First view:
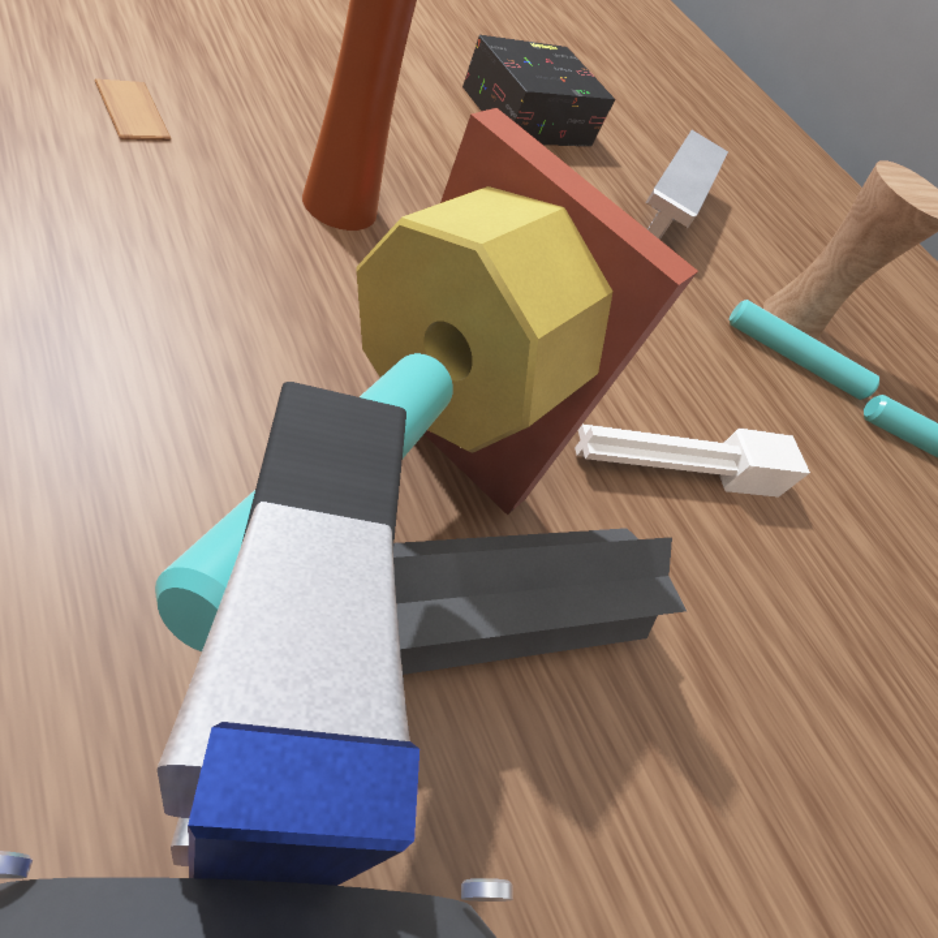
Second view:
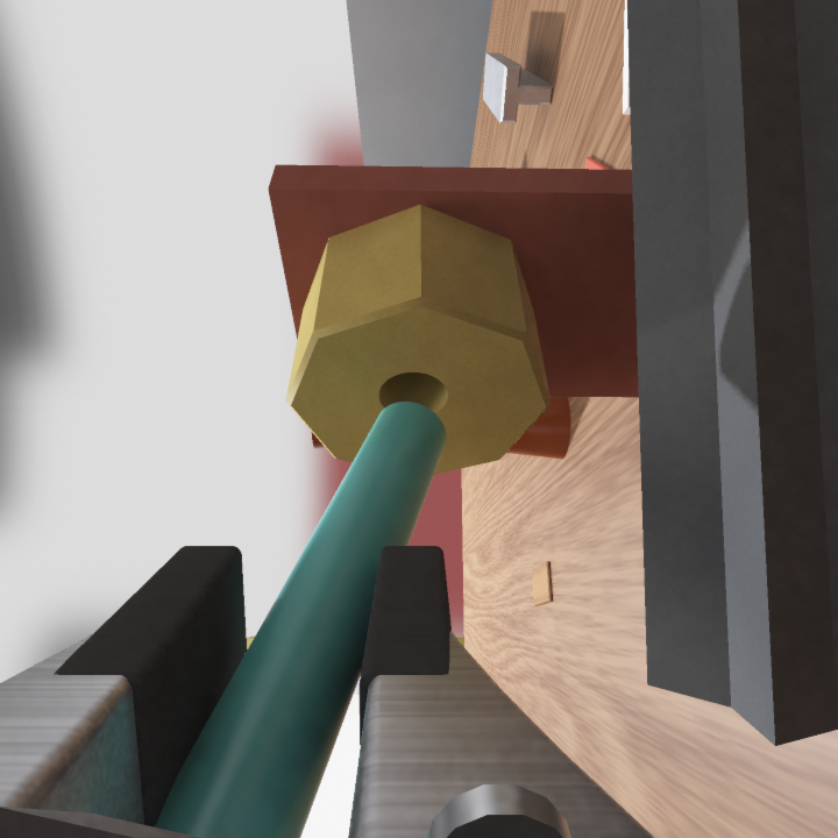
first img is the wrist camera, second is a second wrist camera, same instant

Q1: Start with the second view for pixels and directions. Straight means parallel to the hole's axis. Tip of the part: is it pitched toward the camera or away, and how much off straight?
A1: Away, 16.0°
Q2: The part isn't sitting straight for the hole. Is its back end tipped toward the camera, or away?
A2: Toward
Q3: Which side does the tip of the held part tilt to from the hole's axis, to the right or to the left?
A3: right
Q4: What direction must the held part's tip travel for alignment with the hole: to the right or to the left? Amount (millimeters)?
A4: 0 mm
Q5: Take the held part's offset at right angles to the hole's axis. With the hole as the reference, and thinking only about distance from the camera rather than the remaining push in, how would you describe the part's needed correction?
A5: Further from the camera
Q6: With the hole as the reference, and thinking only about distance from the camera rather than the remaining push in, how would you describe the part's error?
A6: Closer to the camera than the target
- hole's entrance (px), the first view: [447, 351]
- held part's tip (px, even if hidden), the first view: [425, 381]
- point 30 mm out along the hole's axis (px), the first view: [349, 407]
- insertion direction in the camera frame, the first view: [0.63, -0.48, 0.62]
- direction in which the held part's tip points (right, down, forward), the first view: [0.31, -0.49, 0.82]
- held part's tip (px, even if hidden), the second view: [413, 427]
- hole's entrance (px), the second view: [413, 396]
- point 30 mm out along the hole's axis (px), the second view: [412, 524]
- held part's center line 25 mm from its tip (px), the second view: [372, 516]
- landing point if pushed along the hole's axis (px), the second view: [413, 384]
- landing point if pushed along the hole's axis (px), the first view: [458, 361]
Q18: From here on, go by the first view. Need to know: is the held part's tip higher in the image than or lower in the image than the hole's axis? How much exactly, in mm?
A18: 3 mm lower
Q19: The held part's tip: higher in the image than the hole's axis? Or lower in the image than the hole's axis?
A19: lower
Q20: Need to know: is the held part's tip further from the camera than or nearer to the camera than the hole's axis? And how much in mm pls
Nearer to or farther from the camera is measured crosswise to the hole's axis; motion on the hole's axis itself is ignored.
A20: 1 mm nearer
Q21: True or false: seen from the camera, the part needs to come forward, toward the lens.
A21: False
